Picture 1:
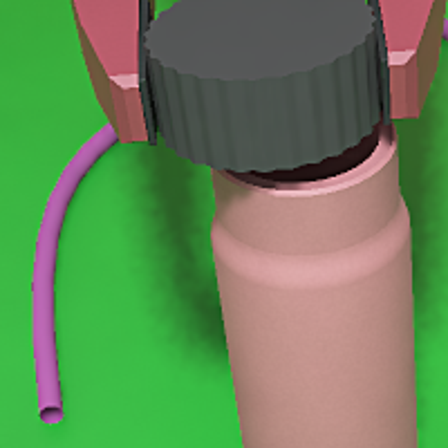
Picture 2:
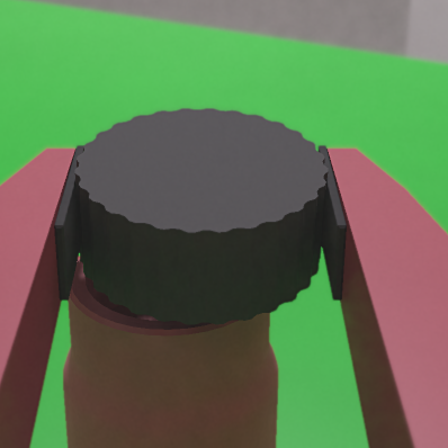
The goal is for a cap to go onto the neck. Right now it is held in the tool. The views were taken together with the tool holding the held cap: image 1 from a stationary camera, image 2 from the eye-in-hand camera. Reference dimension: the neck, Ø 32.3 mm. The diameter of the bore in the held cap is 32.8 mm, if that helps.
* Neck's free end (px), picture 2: (169, 274)
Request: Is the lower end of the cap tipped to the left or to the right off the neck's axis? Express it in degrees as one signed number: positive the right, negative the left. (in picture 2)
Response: -1
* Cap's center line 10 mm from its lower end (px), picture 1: (263, 59)
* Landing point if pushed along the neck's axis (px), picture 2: (200, 275)
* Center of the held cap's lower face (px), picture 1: (270, 115)
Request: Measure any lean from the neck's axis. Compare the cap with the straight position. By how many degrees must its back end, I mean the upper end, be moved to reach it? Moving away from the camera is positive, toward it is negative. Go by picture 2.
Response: +5°
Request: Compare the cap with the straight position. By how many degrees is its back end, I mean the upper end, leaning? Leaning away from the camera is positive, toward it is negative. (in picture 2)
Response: -5°
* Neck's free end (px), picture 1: (302, 137)
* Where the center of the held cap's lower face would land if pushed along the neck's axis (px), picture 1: (273, 139)
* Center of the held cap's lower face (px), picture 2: (200, 250)
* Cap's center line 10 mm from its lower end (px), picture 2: (201, 195)
